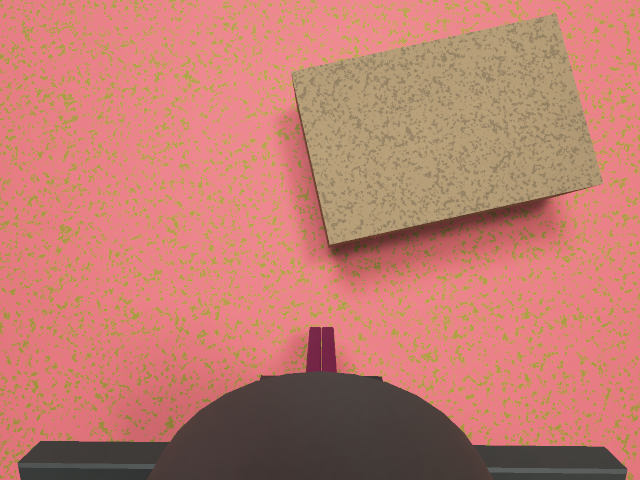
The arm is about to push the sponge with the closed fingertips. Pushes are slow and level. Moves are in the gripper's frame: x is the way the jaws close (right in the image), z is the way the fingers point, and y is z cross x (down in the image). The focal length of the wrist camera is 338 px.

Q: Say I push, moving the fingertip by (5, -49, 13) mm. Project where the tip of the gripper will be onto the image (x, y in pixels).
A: (334, 203)

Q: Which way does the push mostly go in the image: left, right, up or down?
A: up

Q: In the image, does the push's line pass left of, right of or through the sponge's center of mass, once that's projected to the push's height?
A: Left of it

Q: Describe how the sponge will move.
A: It slides, and turns clockwise by about 10° (seen from above).
